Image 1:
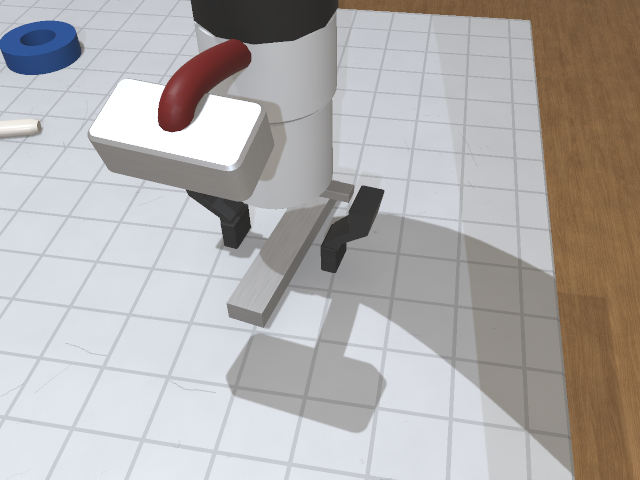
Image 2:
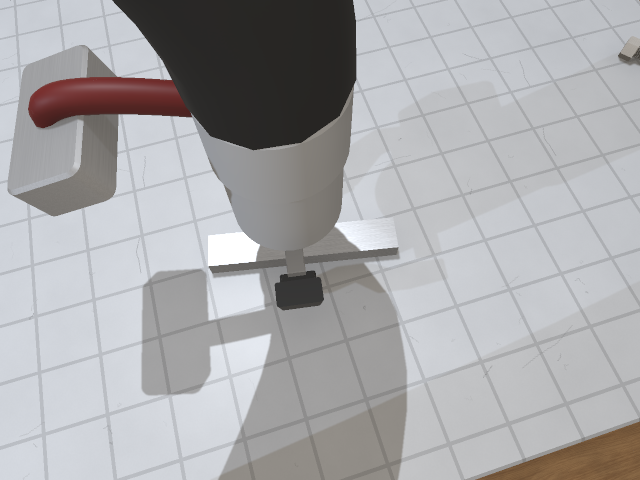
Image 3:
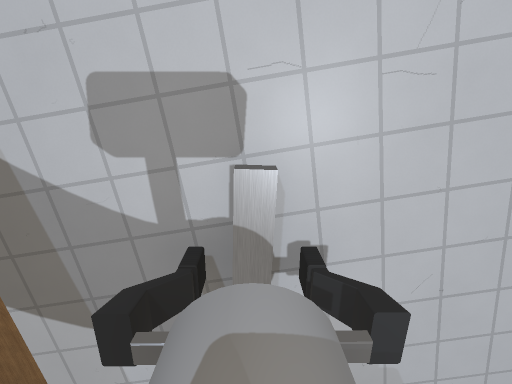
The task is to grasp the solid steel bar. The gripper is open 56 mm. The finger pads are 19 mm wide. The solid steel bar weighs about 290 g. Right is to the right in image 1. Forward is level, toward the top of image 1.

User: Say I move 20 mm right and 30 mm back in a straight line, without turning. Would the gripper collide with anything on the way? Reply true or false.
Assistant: true
